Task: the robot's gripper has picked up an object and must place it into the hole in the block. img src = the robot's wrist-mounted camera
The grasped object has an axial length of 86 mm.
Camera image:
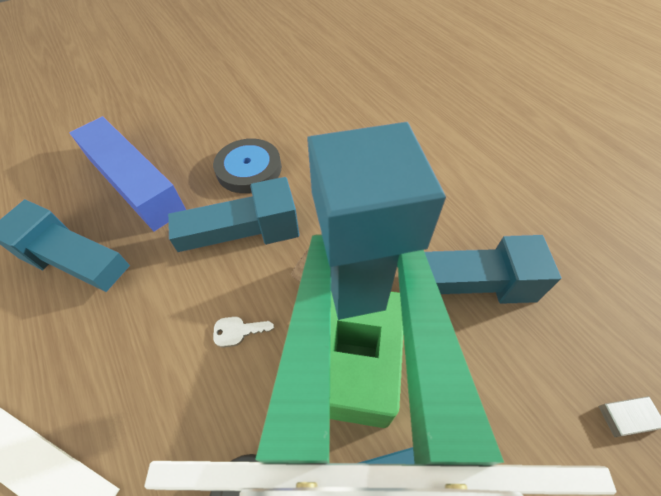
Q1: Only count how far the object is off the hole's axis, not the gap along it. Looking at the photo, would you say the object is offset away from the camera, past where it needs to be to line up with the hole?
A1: Yes
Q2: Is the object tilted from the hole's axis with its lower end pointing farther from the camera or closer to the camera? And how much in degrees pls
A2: 0°
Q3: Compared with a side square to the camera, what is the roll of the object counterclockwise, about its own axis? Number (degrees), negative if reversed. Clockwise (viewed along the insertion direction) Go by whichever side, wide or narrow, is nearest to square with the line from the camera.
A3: 20
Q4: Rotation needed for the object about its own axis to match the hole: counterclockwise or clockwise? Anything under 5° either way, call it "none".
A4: clockwise
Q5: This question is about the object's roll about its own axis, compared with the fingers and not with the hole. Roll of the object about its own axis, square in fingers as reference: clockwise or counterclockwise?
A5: counterclockwise
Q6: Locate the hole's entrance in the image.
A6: (357, 338)
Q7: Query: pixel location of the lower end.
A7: (357, 299)
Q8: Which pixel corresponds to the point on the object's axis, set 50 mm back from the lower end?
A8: (364, 237)
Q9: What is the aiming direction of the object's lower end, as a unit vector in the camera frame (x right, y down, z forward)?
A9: [0.01, 0.56, 0.83]
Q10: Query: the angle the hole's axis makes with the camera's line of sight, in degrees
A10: 20°
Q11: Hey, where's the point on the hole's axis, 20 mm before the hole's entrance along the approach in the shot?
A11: (359, 323)
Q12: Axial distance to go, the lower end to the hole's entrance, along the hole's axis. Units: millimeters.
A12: 29 mm
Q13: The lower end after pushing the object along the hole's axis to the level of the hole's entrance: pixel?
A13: (355, 323)
